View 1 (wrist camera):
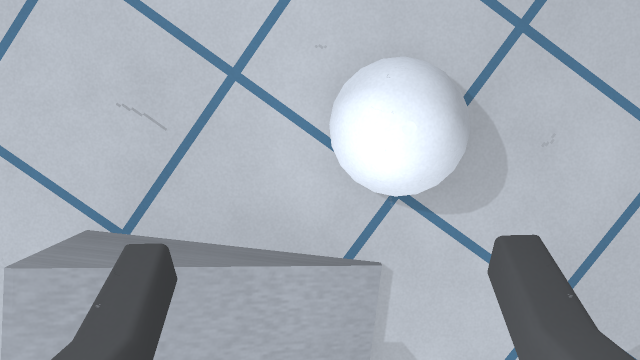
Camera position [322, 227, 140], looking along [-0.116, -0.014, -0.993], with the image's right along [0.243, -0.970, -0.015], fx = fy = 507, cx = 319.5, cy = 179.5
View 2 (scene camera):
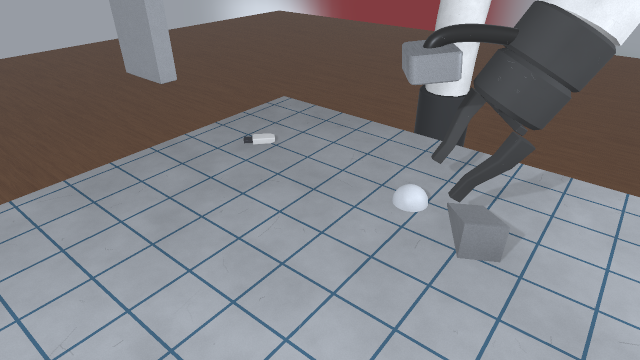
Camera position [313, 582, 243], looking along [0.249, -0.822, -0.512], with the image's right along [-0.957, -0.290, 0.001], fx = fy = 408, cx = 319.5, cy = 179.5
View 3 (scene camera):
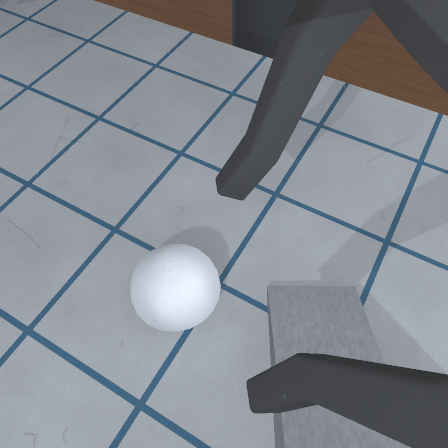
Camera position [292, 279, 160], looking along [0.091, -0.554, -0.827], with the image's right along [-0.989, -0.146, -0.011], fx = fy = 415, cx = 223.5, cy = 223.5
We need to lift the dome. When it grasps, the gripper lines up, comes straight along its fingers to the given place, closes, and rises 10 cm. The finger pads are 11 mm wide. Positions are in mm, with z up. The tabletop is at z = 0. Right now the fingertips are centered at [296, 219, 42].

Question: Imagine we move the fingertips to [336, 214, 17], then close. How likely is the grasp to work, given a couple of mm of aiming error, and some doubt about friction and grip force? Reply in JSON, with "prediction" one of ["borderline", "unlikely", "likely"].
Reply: {"prediction": "unlikely"}

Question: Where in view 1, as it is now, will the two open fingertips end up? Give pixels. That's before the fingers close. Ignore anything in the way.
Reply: [259, 82] and [525, 74]

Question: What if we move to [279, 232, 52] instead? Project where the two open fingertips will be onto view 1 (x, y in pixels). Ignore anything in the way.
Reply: [70, 348] and [415, 341]

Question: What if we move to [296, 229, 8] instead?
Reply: [174, 218] and [412, 213]

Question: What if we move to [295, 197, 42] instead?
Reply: [279, 292] and [597, 285]

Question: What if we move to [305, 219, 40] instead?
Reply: [185, 217] and [501, 210]
